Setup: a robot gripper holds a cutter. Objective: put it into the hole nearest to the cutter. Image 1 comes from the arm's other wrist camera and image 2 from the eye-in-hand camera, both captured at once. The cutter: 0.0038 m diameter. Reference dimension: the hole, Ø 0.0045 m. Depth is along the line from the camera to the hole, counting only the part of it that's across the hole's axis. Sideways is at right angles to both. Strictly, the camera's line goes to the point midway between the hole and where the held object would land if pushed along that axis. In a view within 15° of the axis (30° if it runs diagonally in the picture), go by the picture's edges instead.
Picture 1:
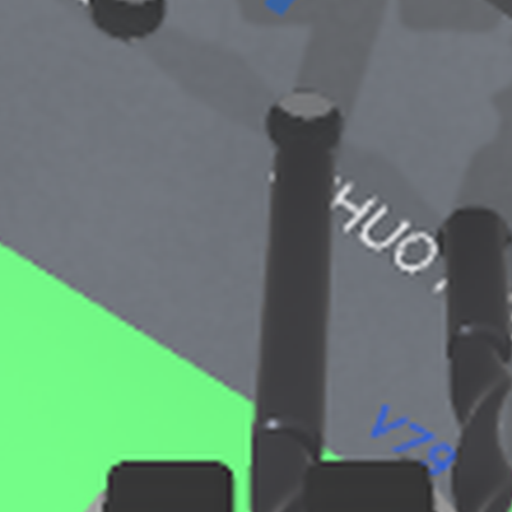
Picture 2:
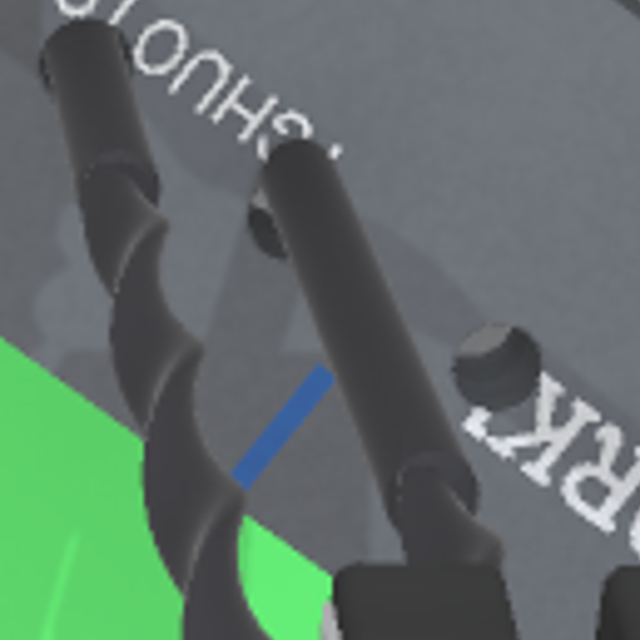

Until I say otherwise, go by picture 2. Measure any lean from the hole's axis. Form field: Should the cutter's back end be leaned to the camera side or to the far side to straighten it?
The back end should be leaned 2° to the far side.
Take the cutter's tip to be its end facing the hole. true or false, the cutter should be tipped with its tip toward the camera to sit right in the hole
true
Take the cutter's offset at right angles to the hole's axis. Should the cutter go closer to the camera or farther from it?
Farther
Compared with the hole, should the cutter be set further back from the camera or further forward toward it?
Further back
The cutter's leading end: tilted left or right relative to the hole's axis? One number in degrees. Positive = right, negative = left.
-1
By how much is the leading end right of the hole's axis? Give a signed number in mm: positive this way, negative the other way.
0.9
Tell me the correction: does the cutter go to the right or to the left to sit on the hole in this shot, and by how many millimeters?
To the left, 0.9 millimeters
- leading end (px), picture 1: (304, 163)
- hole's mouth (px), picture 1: (304, 126)
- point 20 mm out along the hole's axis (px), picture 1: (293, 306)
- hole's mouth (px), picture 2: (294, 219)
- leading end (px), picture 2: (297, 173)
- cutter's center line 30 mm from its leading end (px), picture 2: (446, 531)
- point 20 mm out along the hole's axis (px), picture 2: (383, 462)
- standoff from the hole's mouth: 0.2 mm
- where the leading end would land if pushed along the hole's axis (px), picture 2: (296, 171)
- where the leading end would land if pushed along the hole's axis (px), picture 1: (304, 161)
